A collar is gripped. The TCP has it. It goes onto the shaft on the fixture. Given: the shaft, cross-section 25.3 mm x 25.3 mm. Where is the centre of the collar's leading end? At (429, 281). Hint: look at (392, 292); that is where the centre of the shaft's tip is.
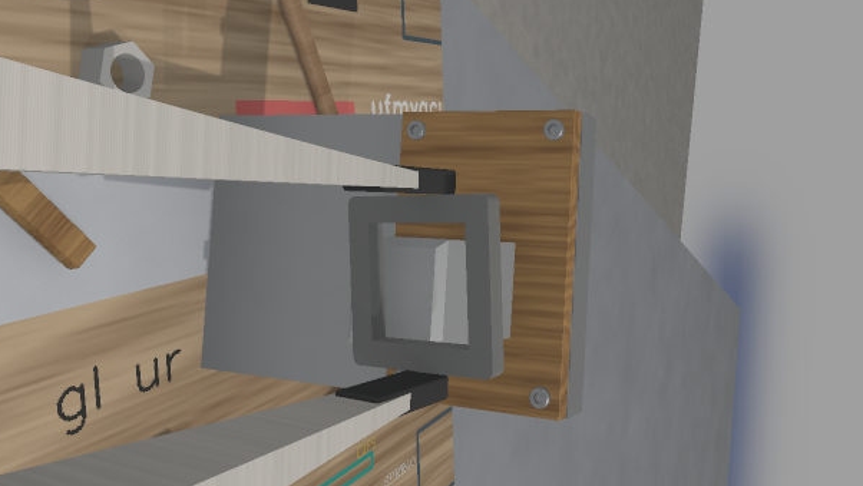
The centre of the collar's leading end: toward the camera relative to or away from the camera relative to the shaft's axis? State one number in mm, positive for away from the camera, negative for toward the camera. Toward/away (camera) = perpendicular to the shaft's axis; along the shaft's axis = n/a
-13
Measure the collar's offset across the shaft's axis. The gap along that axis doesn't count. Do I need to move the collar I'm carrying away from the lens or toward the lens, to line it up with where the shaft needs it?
I need to move it away from the lens.
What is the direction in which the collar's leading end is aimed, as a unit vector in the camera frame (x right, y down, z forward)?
[0.48, -0.03, 0.88]
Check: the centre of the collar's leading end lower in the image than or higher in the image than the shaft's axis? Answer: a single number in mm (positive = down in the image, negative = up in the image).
-2
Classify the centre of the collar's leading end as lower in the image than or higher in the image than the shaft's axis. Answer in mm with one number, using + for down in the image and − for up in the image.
-2
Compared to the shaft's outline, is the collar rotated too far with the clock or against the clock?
against
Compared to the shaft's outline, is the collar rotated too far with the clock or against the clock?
against
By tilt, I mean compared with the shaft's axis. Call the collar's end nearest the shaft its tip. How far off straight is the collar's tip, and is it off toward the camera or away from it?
8°, toward the camera
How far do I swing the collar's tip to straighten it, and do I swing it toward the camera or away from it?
8°, away from the camera
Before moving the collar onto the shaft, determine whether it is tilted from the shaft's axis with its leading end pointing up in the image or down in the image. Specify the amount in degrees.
up, 5°
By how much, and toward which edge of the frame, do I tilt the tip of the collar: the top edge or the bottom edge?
5° toward the bottom edge
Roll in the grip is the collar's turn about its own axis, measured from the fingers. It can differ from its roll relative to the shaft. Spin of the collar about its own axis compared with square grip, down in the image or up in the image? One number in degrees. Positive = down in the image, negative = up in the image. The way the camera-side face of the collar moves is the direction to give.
-3
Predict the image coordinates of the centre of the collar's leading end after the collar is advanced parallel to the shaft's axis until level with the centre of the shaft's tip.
(442, 280)
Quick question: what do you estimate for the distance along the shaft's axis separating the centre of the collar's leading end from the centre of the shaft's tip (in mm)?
5 mm
